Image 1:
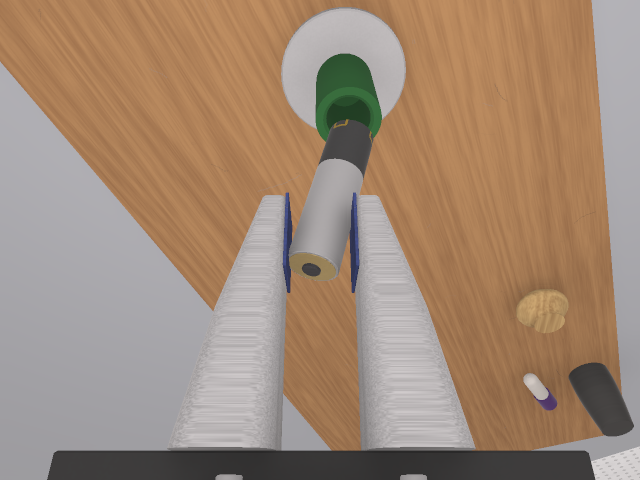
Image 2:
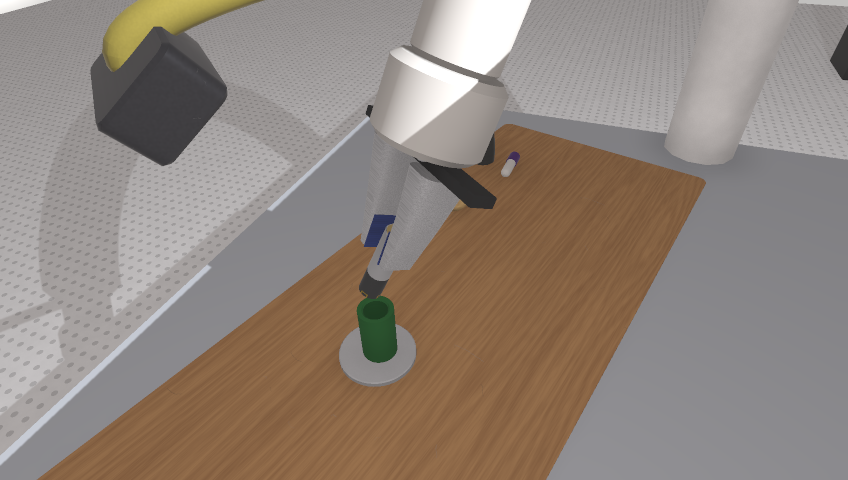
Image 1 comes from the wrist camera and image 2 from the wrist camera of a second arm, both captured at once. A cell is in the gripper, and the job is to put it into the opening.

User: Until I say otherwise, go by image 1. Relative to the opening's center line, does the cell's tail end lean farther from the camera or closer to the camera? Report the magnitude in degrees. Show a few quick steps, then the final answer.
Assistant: Tip at [351, 136]
50 mm back along its center line: [311, 267]
If it were straight, that would be at [363, 229]
The difference has a component of 42.2 px farther from the camera
At about 3.16 px/mm, that's 42.2 / 3.16 = 13.4 mm
Its tail end leans asin(13.4 / 50) = 16° that way, so its tip points closer to the camera
Final answer: farther, 16 degrees
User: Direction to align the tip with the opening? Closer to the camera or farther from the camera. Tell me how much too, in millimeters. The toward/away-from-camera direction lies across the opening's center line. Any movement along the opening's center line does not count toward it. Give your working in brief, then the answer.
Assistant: Image 1: tip at [351, 136], opening at [348, 119]
Image 2: tip at [370, 289], opening at [375, 308]
Let g be the gap along the axis, d the offset away from image 1's camera, and s the offset to the right in image 1
s ≈ 0.3 mm
In image 1 it looks 5.2 mm out along the axis: 0.39 g + 0.92 d = 5.2
In image 2 it looks 11.7 mm out along the axis: 0.69 g + 0.35 d + 0.64 s = 11.7
Solving: g = 17.6 mm, d = -1.8 mm
Final answer: farther, 1.8 mm
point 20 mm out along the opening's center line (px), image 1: [351, 145]
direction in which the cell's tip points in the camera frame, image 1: [0.24, -0.81, 0.54]
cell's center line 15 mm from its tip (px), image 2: [377, 274]
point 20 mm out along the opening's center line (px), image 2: [372, 285]
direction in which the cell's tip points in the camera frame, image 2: [-0.37, 0.68, 0.63]
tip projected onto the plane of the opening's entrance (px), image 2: [372, 310]
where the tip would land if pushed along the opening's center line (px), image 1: [348, 114]
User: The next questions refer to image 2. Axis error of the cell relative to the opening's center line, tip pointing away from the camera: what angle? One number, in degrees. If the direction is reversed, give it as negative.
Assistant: 8
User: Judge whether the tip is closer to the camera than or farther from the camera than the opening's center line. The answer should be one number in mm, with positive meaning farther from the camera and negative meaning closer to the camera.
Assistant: -0.7
